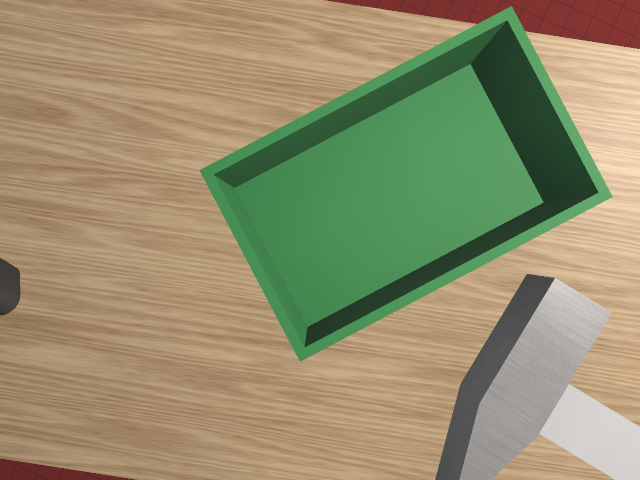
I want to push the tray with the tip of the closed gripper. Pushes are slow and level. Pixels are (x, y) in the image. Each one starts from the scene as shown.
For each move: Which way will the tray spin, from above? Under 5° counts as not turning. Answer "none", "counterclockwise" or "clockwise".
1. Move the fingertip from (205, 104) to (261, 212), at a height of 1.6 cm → counterclockwise
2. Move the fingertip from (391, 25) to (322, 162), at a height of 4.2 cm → counterclockwise
